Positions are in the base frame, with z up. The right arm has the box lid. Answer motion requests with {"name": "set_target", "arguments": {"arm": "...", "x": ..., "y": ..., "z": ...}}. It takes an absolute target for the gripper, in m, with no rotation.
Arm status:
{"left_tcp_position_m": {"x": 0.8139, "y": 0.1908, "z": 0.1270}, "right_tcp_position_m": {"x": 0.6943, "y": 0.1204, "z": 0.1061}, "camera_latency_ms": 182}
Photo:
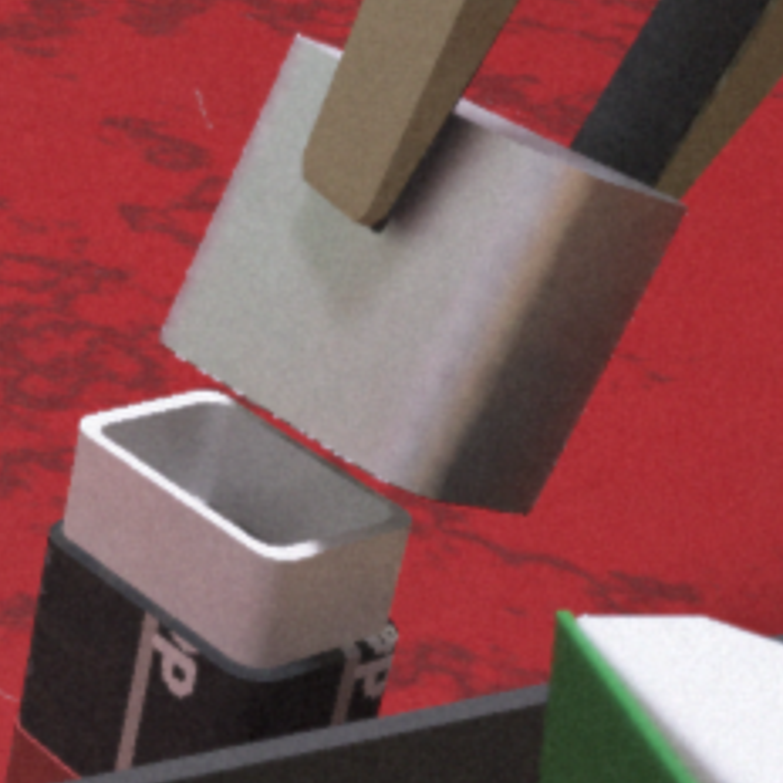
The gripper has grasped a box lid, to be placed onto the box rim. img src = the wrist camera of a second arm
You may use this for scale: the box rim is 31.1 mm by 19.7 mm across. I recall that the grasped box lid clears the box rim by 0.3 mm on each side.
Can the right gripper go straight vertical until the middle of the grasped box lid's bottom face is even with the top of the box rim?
{"name": "set_target", "arguments": {"arm": "right", "x": 0.6943, "y": 0.1204, "z": 0.0995}}
